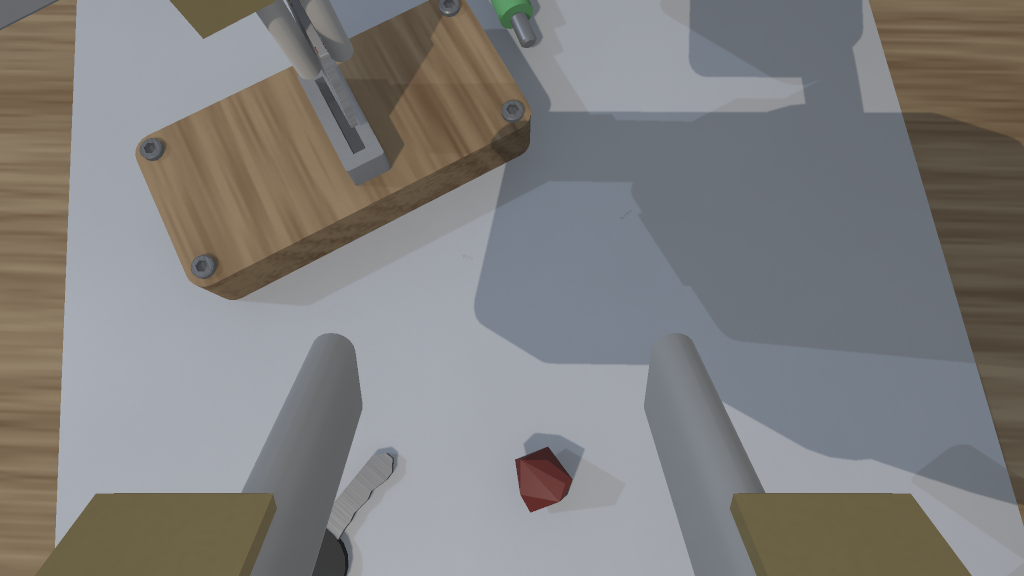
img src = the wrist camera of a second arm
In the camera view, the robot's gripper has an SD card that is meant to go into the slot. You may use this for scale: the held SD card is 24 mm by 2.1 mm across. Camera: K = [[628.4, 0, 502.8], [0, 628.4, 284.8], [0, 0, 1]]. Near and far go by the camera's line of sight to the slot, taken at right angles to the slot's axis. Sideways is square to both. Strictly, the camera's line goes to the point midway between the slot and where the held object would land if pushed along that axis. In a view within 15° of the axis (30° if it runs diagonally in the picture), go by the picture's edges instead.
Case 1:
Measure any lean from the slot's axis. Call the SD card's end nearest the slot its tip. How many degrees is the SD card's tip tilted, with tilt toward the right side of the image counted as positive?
-3°
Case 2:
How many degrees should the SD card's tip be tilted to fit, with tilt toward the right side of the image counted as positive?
3°
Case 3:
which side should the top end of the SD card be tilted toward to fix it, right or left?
left
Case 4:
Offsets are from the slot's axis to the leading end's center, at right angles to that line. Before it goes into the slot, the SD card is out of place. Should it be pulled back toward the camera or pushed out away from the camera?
Pulled back
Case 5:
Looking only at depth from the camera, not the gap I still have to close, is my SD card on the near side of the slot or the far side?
It's on the far side.
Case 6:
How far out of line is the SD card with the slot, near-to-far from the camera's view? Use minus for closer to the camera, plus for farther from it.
+4 mm
